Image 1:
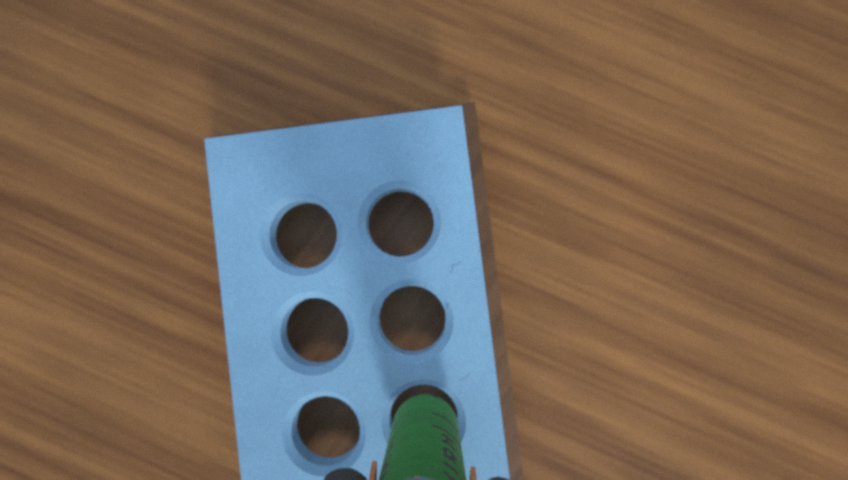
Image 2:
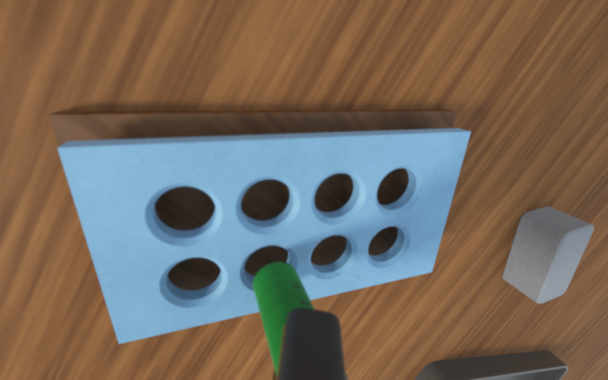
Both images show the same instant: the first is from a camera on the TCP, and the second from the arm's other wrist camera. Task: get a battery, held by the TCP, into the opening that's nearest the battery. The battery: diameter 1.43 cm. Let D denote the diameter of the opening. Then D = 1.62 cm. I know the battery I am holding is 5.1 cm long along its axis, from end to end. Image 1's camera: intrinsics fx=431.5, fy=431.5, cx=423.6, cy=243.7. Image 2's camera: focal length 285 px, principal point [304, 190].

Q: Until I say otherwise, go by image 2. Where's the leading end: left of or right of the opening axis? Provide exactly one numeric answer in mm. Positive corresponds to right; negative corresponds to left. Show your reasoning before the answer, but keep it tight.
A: Leading end at [275, 279], opening at [269, 269]
Gap along the axis ≈ 4.8 mm
Pushed straight in, it lands at [271, 270]
Its miss has a component of 1.6 px right
Scale that way ≈ 3.08 px/mm
Offset = 1.6 / 3.08 = 0.5 mm
=> +0.5
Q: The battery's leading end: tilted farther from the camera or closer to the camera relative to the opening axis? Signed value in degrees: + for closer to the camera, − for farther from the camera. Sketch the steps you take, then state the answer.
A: If it were straight, the battery would be seen about 43° from end-on
It's seen about 43° from end-on
Its rear end leans 43 - 43 = 0°
=> 0
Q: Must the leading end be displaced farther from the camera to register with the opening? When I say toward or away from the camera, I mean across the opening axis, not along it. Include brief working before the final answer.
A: Image 2: leading end at [275, 279], opening at [269, 269]
Image 1: leading end at [425, 426], opening at [423, 422]
Let g be the gap along the axis, d the offset away from image 2's camera, and s the offset to the right in image 2
s ≈ 0.5 mm
In image 2 it looks 3.7 mm out along the axis: 0.65 g + 0.76 d = 3.7
In image 1 it looks 0.4 mm across the axis (right is positive): 0.9 d - 0.43 s = 0.4
Solving: g = 4.9 mm, d = 0.7 mm
=> no
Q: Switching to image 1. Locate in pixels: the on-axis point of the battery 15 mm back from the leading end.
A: [424, 458]
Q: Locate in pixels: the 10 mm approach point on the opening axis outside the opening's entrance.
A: [422, 440]
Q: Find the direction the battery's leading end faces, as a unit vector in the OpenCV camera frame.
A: [0.02, 0.04, 1.00]
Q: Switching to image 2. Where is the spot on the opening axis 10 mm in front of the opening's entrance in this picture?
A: [276, 289]
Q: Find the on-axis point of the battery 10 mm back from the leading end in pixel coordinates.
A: [283, 302]
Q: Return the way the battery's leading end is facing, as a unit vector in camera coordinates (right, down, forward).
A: [-0.33, -0.39, 0.86]
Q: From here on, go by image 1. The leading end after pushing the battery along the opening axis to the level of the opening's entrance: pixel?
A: [425, 418]
